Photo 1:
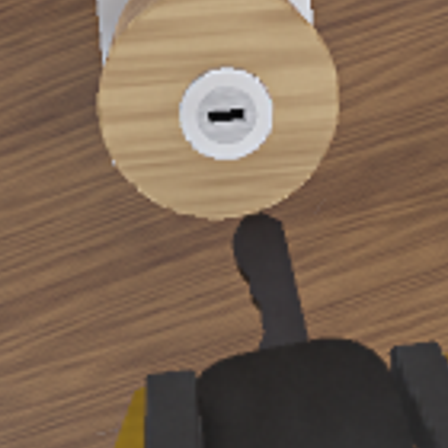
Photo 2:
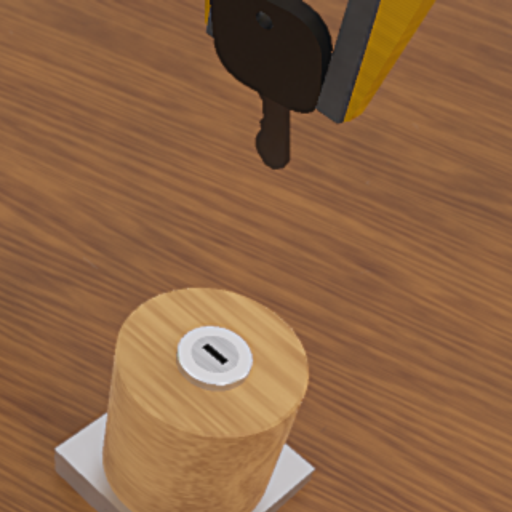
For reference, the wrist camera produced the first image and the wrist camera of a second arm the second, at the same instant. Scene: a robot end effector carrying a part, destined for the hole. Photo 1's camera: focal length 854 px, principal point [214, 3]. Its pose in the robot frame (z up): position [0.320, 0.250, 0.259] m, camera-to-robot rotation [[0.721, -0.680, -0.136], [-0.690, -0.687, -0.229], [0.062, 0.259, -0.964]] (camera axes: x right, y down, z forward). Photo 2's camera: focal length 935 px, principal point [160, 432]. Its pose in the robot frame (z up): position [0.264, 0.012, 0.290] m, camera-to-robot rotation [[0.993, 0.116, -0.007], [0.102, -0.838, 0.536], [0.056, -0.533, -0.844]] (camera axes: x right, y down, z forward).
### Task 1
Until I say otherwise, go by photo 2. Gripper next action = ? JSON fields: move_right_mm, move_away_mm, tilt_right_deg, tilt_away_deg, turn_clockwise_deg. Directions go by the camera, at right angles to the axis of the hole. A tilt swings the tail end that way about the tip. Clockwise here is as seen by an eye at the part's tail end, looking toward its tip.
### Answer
{"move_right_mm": -1.7, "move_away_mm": -3.0, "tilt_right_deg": 10, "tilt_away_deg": 19, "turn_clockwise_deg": 7}
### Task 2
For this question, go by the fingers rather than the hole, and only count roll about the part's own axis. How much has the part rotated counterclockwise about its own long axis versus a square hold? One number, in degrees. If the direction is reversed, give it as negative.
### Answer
7
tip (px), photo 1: [253, 218]
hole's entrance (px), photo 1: [226, 115]
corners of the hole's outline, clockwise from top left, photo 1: [208, 111], [244, 108], [245, 119], [209, 122]
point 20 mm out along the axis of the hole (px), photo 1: [233, 142]
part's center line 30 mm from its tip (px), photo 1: [285, 383]
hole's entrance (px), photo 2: [215, 354]
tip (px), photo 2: [272, 164]
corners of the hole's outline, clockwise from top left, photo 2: [201, 347], [207, 343], [229, 360], [222, 365]
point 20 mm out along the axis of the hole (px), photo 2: [227, 307]
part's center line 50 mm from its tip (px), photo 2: [269, 4]
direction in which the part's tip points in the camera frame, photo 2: [0.12, 0.35, 0.93]
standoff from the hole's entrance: 67.9 mm
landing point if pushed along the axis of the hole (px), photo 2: [222, 348]
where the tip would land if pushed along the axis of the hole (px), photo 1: [225, 101]
